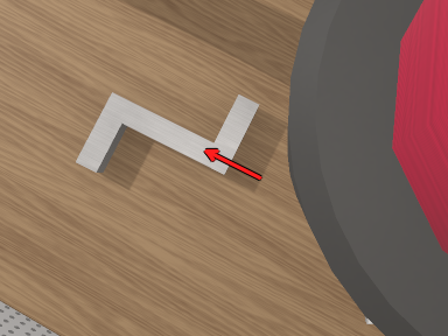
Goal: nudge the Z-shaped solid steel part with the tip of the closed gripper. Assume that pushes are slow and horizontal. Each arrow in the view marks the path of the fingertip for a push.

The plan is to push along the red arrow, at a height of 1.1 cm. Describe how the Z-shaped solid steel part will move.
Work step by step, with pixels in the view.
The push goes from (259, 177) to (206, 151).
In the view, it goes mostly left.
The center of mass is at (169, 134).
The push's line passes through the center of mass.
Pushing left, through the center of mass, slides it with almost no turn.
Answer: It slides along with almost no turn.
